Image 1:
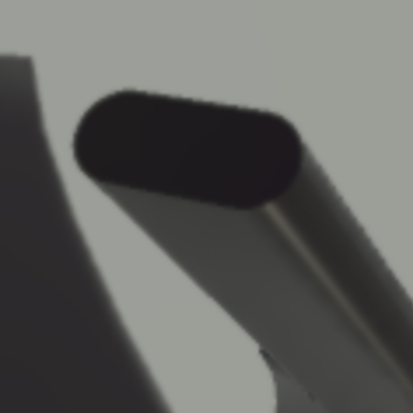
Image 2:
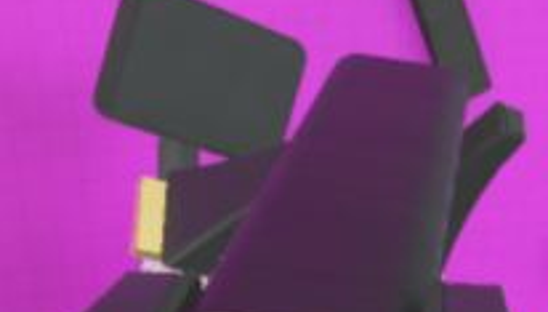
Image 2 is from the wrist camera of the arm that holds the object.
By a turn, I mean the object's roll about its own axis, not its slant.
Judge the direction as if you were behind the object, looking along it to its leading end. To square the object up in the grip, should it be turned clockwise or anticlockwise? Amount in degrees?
anticlockwise, 7°

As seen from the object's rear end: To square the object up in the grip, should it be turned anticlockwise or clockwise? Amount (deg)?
anticlockwise, 7°

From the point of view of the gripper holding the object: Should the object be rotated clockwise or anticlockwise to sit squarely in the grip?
anticlockwise

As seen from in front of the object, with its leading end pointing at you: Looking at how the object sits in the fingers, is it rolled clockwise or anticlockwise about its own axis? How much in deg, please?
anticlockwise, 7°
